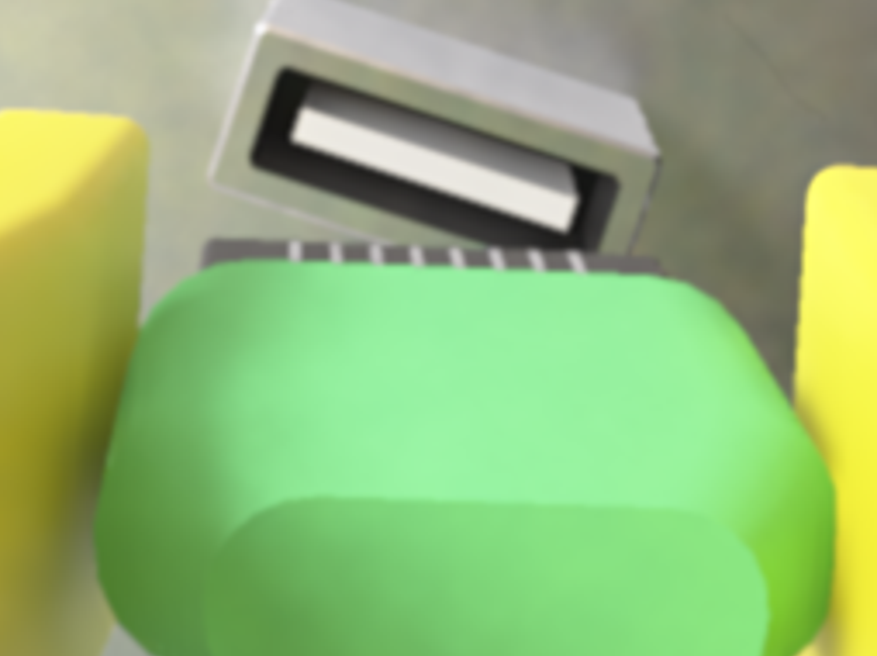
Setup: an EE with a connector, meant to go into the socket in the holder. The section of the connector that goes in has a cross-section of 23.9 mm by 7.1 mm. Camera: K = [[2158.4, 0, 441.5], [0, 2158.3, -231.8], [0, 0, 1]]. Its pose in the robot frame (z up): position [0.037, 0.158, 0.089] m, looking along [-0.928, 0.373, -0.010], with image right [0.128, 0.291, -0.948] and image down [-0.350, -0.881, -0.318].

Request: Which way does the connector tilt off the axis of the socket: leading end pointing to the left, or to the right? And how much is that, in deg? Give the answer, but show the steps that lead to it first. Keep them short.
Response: Leading end at [429, 312]
30 mm back along its center line: [478, 565]
If it were straight, that would be at [421, 547]
The difference has a component of 57.5 px to the right
At about 26.35 px/mm, that's 57.5 / 26.35 = 2.2 mm
Its back end leans asin(2.2 / 30) = 4° that way, so its leading end points to the left
So: 4 degrees left
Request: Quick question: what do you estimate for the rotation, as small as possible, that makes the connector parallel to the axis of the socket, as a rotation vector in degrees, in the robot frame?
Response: [-2, -4, 0]
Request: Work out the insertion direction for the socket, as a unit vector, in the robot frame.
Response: [-0.91, 0.41, 0.00]
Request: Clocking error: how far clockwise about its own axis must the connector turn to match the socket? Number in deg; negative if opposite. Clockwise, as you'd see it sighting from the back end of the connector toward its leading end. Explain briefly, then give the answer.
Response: Across its leading end, its midline runs from [198, 302] to [657, 321]
Matched to the socket, that would run from [209, 244] to [645, 378]
So it's rolled about 15° anticlockwise
So: 15
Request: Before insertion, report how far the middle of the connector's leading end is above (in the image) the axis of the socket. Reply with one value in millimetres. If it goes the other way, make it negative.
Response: 0.0
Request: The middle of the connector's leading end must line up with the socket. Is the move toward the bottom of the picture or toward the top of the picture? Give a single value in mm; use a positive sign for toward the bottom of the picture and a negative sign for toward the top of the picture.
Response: 0.0
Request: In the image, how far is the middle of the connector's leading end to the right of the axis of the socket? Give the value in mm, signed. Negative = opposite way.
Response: 0.0
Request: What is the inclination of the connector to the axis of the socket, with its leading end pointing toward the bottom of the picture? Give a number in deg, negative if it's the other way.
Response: -1
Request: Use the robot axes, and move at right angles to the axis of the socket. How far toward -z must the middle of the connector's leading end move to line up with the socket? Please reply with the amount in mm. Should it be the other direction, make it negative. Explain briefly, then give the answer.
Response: Move to the right ≈ 0.0 mm, along [0.13, 0.29, -0.95]
Move toward the bottom of the picture ≈ 0.0 mm, along [-0.39, -0.86, -0.32]
z: 0.0 × -0.95 + 0.0 × -0.32 = 0.0 mm
So: 0.0
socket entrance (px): [434, 171]
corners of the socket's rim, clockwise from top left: [278, 62], [624, 177], [589, 281], [243, 166]
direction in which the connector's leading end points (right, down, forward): [-0.07, -0.07, 1.00]
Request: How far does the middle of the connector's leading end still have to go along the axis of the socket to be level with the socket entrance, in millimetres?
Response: Can't tell exactly when looking along the axis: roughly 25 to 41 mm. A look from the side would help.
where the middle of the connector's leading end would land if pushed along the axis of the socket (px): [434, 172]
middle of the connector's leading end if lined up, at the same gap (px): [429, 312]
